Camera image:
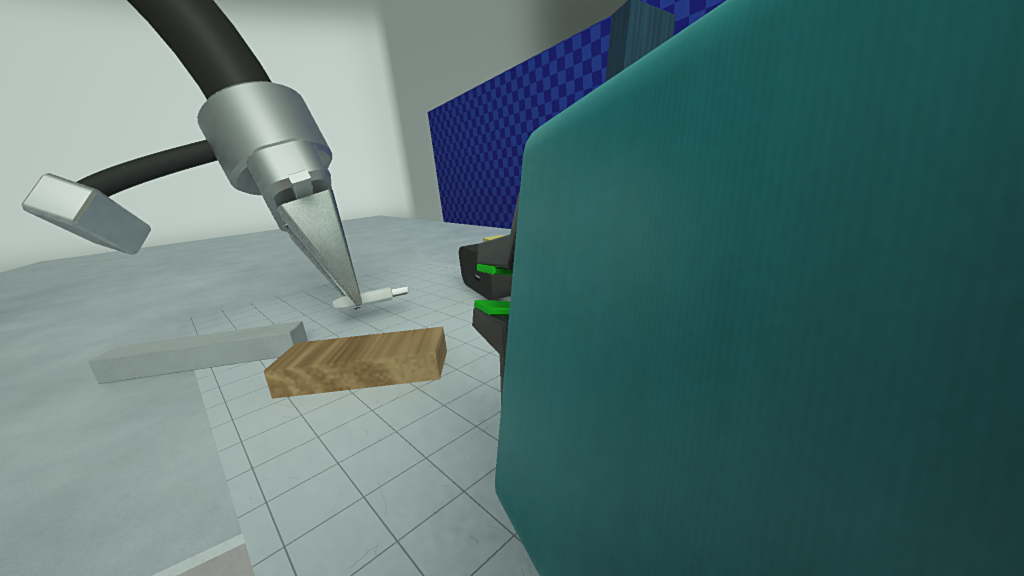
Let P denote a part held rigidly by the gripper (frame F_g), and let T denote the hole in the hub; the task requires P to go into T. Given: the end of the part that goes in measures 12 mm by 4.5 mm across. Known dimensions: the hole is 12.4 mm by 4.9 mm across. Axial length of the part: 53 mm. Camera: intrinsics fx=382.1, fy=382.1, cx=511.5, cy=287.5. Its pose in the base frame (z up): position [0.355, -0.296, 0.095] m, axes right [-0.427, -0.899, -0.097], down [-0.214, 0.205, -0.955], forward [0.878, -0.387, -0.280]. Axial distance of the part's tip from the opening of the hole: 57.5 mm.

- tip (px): (407, 290)
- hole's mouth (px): (476, 277)
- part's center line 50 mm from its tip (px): (337, 304)
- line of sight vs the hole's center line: 72°
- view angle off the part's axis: 82°
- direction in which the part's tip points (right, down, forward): [0.90, -0.20, 0.39]
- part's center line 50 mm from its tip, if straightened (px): (337, 304)
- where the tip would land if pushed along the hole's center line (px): (476, 275)

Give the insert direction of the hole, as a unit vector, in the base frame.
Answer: [0.00, -1.00, 0.00]

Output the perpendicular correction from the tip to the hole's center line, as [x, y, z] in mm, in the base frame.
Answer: [0.8, 0.0, -1.7]

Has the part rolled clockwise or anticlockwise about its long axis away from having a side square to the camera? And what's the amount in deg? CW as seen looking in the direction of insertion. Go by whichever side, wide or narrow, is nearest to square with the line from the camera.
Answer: Hard to tell from this view: probably between 16° clockwise and 15° anticlockwise. A closer look or another angle would help.

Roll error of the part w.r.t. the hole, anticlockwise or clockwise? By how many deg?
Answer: Can't tell exactly from this view: probably between 3° clockwise and 28° anticlockwise. I'd look again from closer, or from another side.

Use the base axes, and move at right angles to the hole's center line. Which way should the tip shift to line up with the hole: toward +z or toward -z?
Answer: -z

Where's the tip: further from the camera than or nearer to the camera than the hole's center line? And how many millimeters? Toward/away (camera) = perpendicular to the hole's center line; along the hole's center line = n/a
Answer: Hard to tell from this view: probably between 8 mm nearer and 4 mm further. A closer look or another angle would help.
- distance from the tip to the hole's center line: 2 mm
